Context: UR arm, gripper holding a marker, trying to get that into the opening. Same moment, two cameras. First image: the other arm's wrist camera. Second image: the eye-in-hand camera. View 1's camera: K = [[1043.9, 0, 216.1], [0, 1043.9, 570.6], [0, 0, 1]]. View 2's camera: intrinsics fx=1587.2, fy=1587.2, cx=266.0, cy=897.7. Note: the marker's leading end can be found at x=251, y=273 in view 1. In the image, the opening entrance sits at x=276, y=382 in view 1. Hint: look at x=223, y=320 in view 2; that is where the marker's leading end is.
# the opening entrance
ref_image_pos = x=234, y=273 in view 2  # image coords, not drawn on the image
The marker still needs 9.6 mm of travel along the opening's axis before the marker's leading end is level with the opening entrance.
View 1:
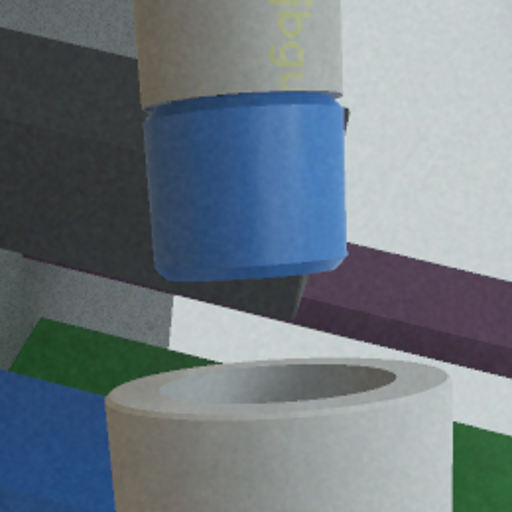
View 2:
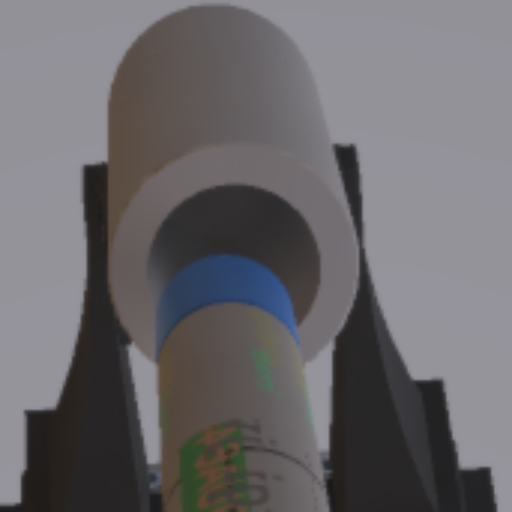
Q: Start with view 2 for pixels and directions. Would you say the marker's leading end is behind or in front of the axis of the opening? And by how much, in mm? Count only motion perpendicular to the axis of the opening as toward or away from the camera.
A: 1.2 mm behind
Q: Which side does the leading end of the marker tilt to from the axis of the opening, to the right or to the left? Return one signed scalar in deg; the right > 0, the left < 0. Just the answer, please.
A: 0
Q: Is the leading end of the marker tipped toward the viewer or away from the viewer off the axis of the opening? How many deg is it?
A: 0 deg
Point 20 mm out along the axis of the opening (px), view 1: x=265, y=142
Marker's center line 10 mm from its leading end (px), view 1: x=244, y=148
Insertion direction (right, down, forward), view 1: [0.07, 0.94, 0.32]
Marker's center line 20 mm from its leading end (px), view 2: x=233, y=401
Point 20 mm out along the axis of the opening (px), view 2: x=244, y=348
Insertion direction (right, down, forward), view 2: [-0.07, -0.70, 0.71]
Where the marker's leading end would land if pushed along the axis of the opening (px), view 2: x=219, y=285
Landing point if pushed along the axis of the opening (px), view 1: x=257, y=385
